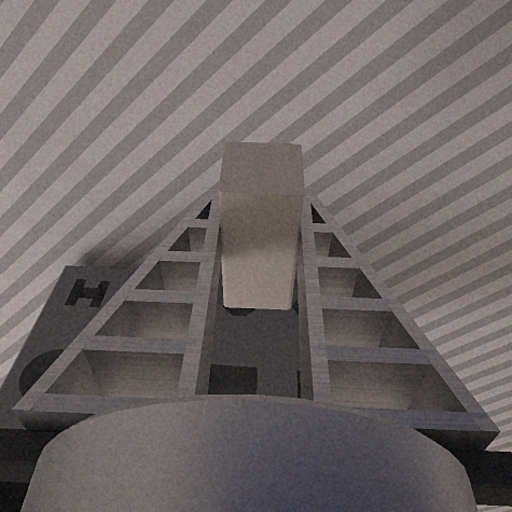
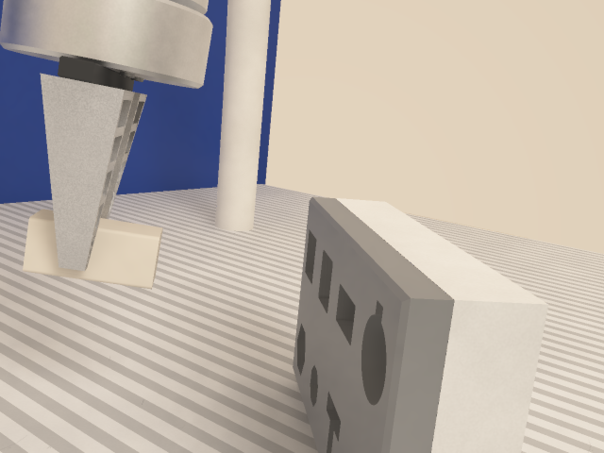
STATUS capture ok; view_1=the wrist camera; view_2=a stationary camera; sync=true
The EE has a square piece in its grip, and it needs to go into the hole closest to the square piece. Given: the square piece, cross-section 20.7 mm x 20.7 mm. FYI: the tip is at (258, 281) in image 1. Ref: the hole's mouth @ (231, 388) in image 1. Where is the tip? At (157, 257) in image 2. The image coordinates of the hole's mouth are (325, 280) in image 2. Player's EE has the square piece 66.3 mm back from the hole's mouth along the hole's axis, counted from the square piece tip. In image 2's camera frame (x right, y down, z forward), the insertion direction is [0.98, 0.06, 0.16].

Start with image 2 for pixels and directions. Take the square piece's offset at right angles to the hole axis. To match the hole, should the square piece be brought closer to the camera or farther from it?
Closer

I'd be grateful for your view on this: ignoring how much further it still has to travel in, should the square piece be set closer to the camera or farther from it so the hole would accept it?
closer

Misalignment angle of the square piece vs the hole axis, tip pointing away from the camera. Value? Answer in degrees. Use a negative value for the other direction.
2

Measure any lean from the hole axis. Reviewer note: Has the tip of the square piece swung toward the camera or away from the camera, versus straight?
The tip has swung 2° away from the camera.
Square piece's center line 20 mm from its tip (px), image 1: (259, 238)
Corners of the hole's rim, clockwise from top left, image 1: (209, 364), (258, 367), (255, 414), (201, 410)
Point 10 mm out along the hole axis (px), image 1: (231, 373)
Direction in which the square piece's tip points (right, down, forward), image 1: [-0.01, 0.74, 0.68]
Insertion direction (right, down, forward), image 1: [-0.02, 0.80, 0.60]
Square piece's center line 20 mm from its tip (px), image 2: (105, 249)
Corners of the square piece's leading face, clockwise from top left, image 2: (163, 227), (155, 275), (151, 290), (159, 237)
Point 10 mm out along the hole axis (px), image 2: (300, 279)
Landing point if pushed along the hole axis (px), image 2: (322, 266)
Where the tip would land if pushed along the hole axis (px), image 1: (252, 397)
